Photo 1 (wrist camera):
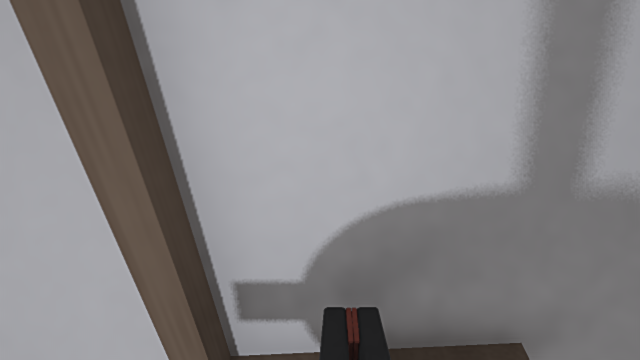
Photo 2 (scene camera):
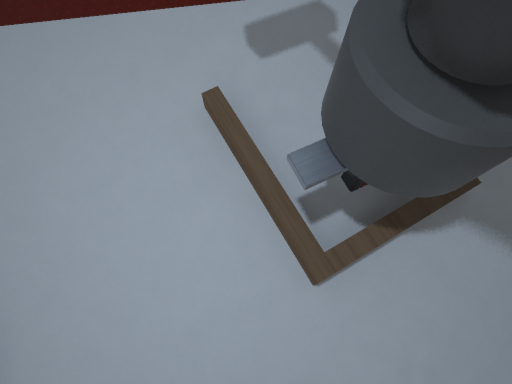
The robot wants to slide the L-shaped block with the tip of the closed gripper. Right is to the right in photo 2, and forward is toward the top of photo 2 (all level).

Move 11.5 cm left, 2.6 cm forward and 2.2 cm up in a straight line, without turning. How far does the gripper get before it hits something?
All the way
